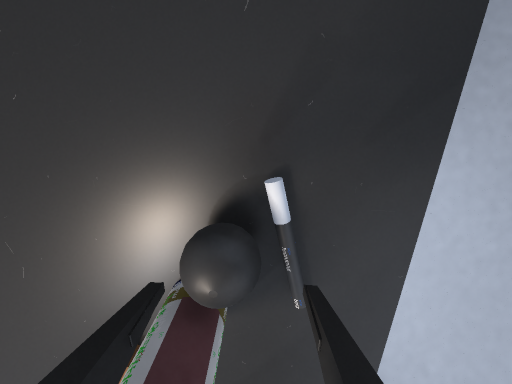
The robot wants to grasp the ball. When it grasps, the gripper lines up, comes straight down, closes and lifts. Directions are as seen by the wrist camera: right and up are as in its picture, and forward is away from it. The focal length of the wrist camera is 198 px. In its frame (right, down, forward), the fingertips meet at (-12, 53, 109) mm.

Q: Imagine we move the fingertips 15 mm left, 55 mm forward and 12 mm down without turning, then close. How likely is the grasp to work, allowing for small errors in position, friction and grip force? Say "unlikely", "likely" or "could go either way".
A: likely

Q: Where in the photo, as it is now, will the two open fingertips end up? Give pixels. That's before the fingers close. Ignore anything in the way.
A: (177, 269) and (269, 270)

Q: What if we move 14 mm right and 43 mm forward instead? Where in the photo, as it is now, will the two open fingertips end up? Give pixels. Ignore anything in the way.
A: (208, 259) and (307, 261)
